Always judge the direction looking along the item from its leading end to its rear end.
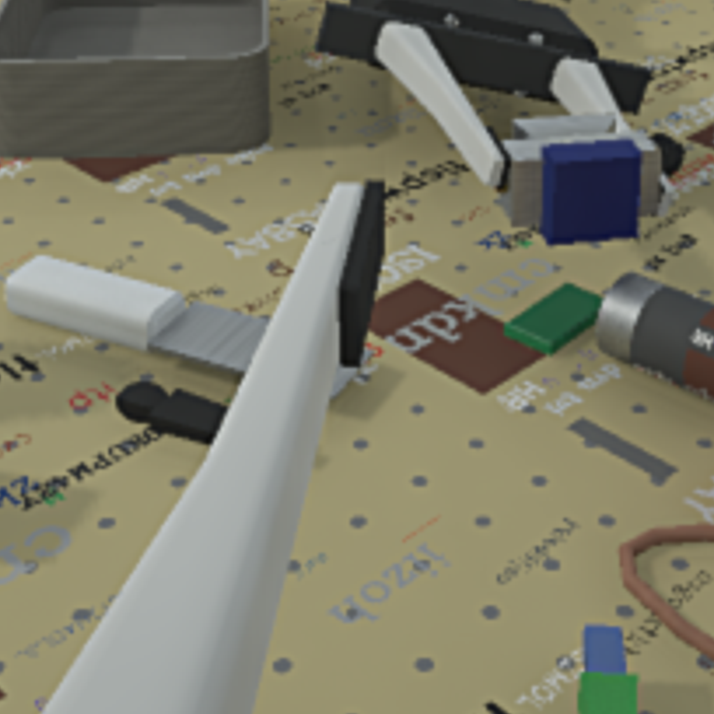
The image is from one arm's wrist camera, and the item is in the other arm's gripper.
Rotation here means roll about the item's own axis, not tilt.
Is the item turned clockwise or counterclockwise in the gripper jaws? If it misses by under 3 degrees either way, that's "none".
Counterclockwise
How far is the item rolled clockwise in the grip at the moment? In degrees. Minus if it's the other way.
-15
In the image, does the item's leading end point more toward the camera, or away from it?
Toward
